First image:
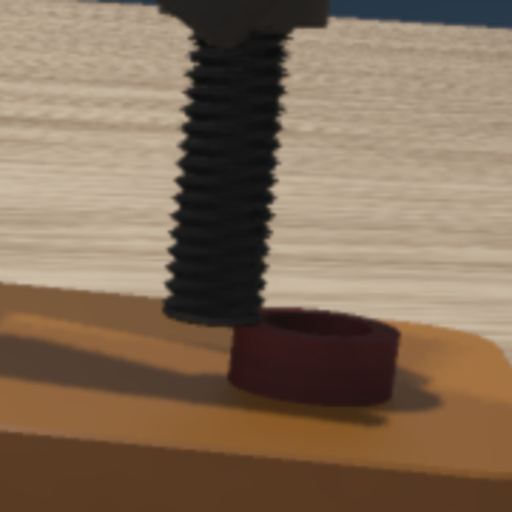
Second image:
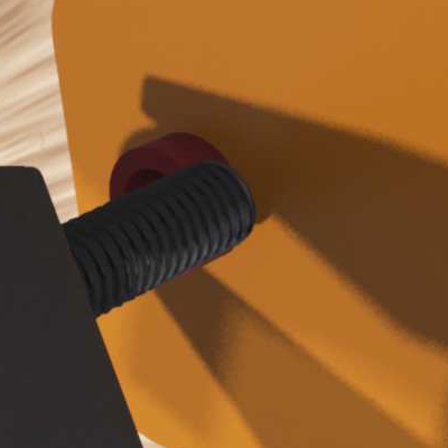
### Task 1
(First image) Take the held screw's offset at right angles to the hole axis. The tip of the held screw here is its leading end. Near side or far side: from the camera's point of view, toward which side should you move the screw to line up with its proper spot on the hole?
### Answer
Far side
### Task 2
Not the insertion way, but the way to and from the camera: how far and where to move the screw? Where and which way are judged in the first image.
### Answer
4.5 mm farther from the camera
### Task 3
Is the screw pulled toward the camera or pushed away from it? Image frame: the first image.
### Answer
pulled
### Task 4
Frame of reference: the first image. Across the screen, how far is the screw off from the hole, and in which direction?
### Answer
12.1 mm to the left
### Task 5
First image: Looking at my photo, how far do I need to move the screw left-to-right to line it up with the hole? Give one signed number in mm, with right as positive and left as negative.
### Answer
+12.1 mm
